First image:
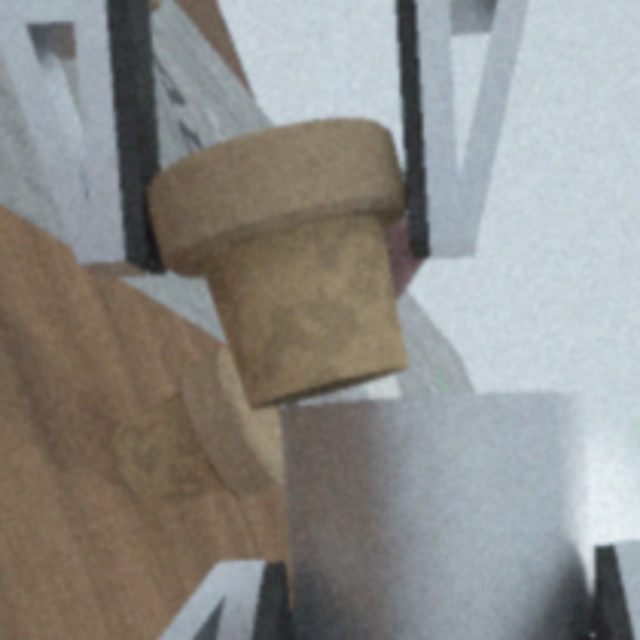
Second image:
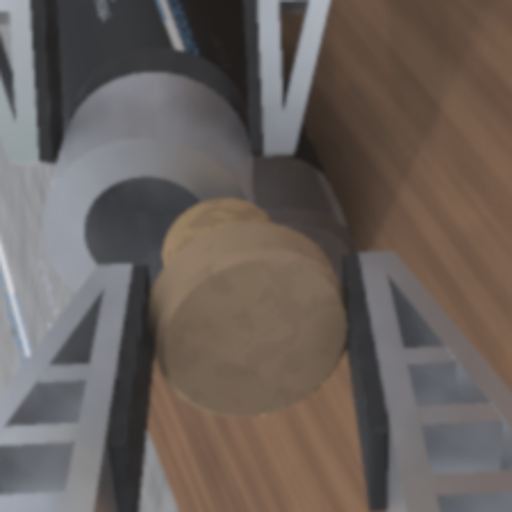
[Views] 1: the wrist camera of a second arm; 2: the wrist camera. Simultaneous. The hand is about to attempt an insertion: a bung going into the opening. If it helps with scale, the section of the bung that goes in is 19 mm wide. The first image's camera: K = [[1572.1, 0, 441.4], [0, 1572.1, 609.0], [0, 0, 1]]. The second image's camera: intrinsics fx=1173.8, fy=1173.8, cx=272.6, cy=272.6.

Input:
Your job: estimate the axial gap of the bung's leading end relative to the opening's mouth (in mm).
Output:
2.2

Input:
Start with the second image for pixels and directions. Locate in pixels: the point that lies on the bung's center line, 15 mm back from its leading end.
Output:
[241, 302]

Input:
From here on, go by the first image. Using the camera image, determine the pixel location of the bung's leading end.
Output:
[329, 388]

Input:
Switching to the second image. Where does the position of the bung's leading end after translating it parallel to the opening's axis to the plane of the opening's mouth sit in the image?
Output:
[220, 242]

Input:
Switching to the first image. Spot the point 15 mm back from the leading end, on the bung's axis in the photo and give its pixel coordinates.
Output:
[292, 249]

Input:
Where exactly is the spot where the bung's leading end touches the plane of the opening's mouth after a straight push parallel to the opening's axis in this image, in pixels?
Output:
[331, 409]

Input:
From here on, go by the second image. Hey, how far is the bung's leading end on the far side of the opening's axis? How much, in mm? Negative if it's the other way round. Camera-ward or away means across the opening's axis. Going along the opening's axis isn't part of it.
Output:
+0.5

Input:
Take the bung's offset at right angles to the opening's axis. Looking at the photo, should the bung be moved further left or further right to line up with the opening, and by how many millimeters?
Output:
Further left, 10.9 mm

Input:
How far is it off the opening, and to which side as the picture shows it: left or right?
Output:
10.9 mm to the right

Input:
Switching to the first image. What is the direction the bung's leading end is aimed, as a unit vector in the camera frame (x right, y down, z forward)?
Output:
[0.26, 0.96, 0.08]

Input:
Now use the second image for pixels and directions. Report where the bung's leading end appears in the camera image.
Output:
[220, 250]

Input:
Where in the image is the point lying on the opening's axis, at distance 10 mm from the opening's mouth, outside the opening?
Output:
[144, 268]

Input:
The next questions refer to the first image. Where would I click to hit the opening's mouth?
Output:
[431, 402]

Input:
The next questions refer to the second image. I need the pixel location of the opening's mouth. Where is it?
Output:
[148, 234]

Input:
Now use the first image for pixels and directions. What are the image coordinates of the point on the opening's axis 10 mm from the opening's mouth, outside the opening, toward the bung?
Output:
[426, 306]

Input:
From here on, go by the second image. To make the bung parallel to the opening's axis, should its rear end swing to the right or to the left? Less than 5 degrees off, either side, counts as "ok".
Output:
Left

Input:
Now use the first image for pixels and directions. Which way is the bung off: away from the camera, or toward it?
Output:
away

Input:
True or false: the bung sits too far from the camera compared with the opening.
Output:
True
